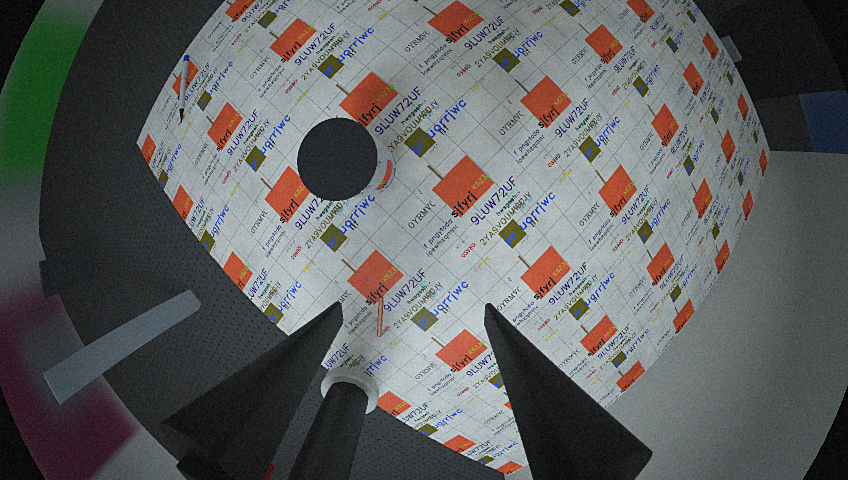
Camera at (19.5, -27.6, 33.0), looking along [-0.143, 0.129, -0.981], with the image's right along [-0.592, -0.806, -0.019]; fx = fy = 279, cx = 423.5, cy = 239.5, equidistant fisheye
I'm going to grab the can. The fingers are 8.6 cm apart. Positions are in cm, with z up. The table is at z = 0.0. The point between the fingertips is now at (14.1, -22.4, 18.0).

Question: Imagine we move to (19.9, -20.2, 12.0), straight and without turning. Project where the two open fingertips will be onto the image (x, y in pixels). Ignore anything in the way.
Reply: (302, 238) and (405, 238)

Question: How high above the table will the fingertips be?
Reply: 12.0 cm

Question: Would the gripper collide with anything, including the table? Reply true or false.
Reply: false

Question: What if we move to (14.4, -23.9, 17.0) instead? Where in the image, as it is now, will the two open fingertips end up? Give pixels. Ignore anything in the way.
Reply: (361, 289) and (499, 289)

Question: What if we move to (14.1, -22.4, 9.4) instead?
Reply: (370, 270) and (466, 270)
